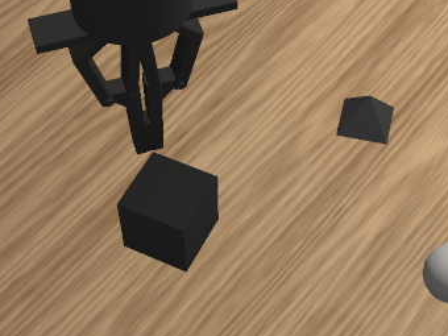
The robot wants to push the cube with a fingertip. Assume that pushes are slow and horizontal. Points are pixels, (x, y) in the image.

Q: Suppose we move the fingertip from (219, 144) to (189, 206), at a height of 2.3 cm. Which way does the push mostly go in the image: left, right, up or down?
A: down

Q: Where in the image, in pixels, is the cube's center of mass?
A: (169, 212)

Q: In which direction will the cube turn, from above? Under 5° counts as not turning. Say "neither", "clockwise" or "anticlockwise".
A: clockwise
